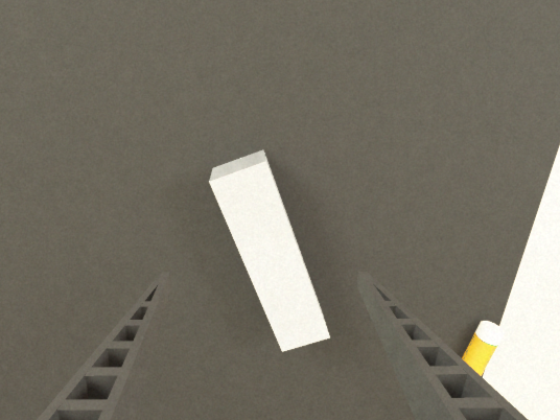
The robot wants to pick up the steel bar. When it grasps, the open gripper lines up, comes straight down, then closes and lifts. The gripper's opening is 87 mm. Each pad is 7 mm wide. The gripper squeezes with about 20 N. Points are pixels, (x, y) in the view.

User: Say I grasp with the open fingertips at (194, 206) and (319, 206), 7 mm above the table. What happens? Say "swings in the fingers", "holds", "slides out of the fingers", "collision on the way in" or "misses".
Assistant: swings in the fingers
